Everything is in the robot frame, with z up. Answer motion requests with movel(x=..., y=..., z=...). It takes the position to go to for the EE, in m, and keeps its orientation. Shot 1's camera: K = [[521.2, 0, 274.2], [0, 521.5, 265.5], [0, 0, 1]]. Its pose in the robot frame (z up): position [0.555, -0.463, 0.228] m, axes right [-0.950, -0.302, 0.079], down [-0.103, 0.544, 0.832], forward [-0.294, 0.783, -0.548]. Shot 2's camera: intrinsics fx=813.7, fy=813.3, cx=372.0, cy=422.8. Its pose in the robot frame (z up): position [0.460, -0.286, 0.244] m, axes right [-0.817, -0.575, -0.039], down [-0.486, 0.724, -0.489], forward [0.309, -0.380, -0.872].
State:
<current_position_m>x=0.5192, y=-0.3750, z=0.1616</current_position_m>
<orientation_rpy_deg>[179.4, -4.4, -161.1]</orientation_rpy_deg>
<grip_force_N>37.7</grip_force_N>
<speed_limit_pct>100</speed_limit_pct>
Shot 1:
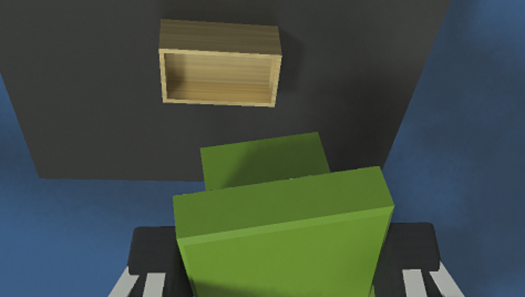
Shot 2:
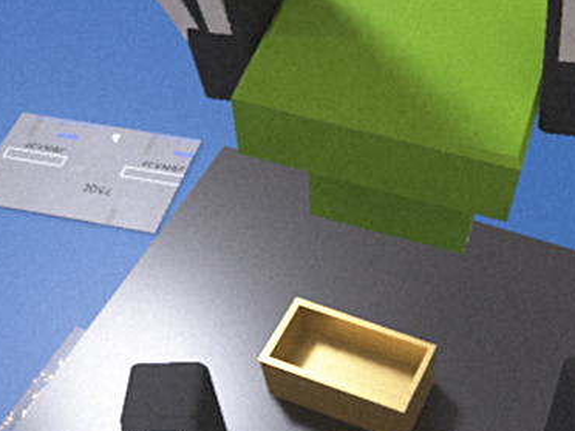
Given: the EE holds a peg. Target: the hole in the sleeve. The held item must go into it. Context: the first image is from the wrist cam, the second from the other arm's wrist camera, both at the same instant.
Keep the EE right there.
movel(x=0.5192, y=-0.3750, z=0.1616)
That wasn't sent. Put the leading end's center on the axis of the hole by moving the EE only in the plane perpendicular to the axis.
movel(x=0.5264, y=-0.3655, z=0.1616)
